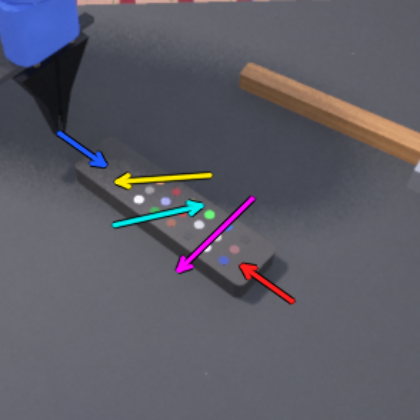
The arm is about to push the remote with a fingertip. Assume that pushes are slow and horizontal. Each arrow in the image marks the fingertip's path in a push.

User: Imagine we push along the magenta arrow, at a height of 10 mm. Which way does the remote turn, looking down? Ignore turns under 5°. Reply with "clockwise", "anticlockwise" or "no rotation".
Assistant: clockwise
